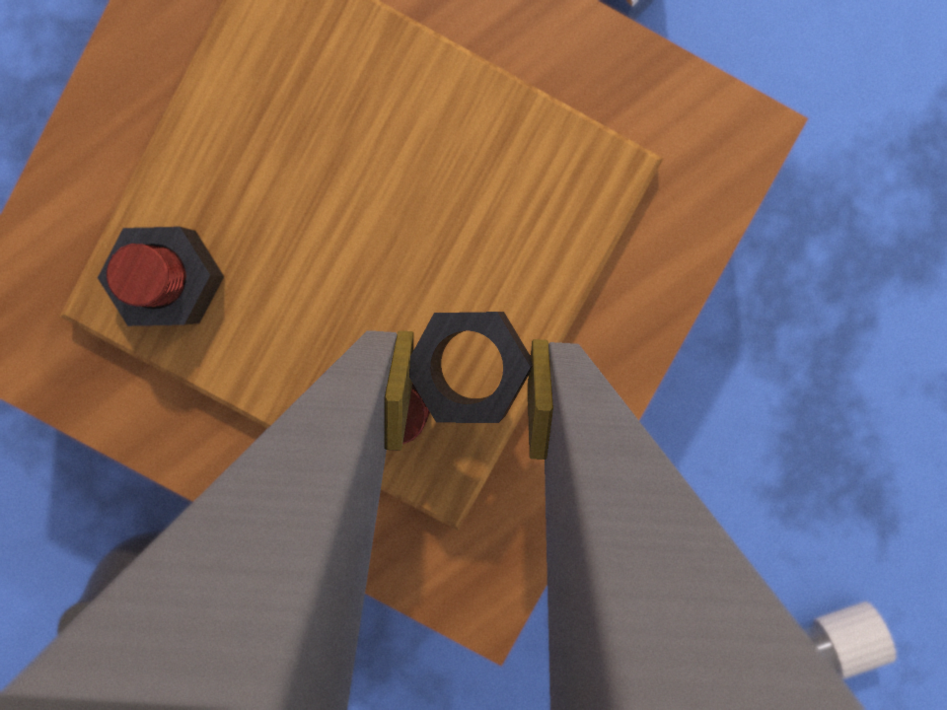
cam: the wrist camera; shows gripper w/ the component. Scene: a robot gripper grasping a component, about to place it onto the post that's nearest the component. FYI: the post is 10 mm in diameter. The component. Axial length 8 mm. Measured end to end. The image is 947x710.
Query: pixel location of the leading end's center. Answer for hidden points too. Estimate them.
(475, 364)
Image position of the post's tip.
(395, 414)
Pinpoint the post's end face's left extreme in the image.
(364, 414)
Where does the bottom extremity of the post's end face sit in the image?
(395, 445)
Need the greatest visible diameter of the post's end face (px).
61
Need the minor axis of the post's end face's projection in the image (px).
60
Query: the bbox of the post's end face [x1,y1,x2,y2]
[364, 384, 425, 445]
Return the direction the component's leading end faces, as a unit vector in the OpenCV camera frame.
[0.15, -0.05, 0.99]
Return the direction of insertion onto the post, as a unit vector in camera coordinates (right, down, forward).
[0.00, -0.06, 1.00]
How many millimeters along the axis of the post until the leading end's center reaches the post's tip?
Unclear from nearly end-on: about 0 to 10 mm. A side view would settle it.
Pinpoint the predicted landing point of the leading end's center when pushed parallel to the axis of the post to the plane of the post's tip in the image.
(475, 363)
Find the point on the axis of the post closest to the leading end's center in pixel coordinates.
(394, 416)
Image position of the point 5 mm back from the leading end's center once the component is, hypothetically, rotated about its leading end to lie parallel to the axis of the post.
(475, 366)
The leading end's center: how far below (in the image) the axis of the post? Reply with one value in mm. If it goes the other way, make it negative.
-8
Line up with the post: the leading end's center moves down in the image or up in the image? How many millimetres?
8 mm down
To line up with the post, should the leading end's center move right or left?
Left
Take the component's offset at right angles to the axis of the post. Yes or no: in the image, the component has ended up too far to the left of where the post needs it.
No
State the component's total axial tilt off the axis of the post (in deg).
9
